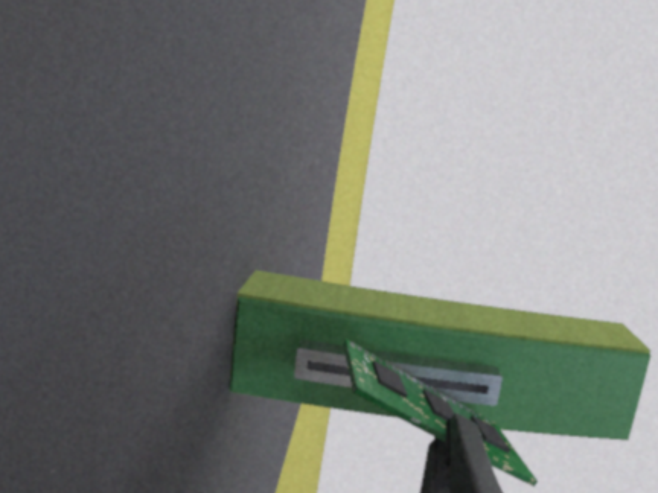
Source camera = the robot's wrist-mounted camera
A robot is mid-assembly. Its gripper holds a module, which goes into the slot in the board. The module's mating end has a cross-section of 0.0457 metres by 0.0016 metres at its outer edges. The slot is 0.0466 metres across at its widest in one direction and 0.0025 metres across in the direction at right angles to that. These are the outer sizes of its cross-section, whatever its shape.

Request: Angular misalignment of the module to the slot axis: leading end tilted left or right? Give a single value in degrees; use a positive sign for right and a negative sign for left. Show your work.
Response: Leading end at x=421, y=385
20 mm back along its center line: x=437, y=415
If it were straight, that would be at x=425, y=419
The difference has a component of 11.6 px right
At about 4.46 px/mm, that's 11.6 / 4.46 = 2.6 mm
Its tail end leans asin(2.6 / 20) = 7° that way, so its leading end points left
=> -7
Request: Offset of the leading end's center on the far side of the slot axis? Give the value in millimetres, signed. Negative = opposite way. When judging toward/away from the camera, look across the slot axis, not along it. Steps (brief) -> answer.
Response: Leading end at x=421, y=385, slot at x=398, y=378
Gap along the axis ≈ 2.0 mm
Pushed straight in, it lands at x=421, y=382
Its miss has a component of 5.5 px away from the camera
Scale that way ≈ 3.61 px/mm
Offset = 5.5 / 3.61 = 1.5 mm
=> 1.5
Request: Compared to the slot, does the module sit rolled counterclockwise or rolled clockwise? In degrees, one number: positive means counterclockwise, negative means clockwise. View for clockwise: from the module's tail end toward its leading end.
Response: -24
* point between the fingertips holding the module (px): x=453, y=432
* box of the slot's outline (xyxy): [306, 360, 489, 394]
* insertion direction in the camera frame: [-0.08, -0.14, 0.99]
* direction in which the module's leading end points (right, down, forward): [-0.21, -0.09, 0.97]
